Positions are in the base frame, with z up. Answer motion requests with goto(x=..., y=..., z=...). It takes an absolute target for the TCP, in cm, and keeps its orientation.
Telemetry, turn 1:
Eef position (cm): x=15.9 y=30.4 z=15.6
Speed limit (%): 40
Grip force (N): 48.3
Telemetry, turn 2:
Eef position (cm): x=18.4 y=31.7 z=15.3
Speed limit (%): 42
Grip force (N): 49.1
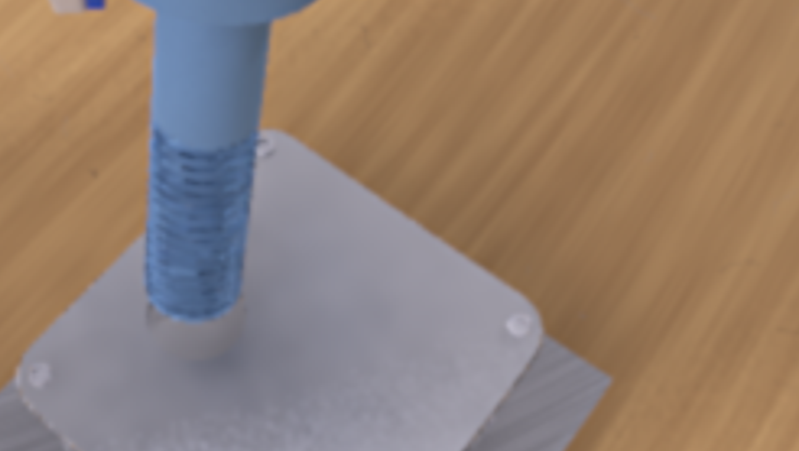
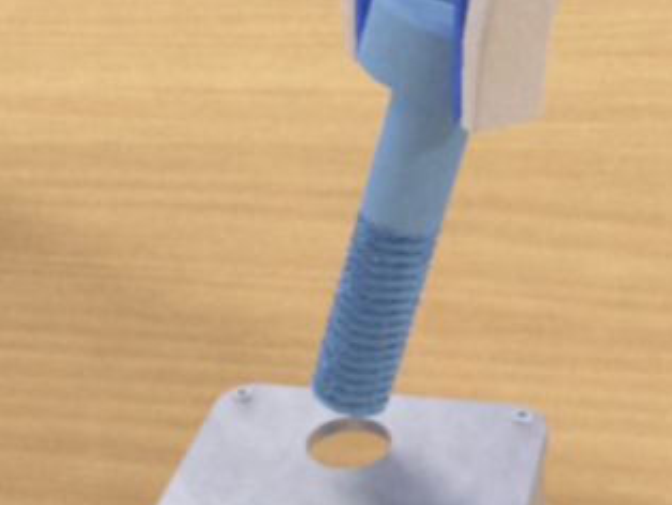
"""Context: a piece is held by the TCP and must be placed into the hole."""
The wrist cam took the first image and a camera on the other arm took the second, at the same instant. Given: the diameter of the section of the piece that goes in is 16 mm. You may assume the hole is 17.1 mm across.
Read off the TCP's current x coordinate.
18.4 cm
